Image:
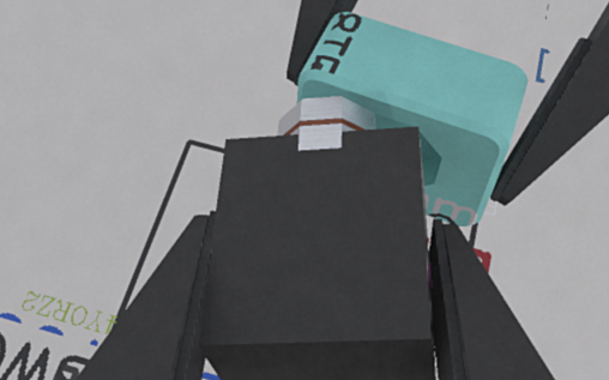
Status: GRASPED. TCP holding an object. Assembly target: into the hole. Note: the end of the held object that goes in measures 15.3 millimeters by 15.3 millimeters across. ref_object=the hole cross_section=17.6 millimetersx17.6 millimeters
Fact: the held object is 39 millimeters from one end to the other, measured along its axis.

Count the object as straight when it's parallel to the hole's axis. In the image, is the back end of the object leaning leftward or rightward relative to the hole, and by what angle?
Rightward, 20°
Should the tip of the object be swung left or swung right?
It should be swung right.
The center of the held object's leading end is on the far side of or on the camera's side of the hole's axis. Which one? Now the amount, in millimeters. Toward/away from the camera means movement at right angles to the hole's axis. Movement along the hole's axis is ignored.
4.2 mm to the camera's side
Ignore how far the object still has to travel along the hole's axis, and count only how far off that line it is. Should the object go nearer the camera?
No
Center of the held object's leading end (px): x=329, y=125
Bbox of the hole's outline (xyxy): [337, 114, 440, 189]
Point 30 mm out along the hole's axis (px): x=323, y=307
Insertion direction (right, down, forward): [0.36, -0.67, 0.64]
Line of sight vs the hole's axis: 52 degrees
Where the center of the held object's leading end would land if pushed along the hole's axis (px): x=335, y=112
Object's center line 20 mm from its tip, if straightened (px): x=280, y=223
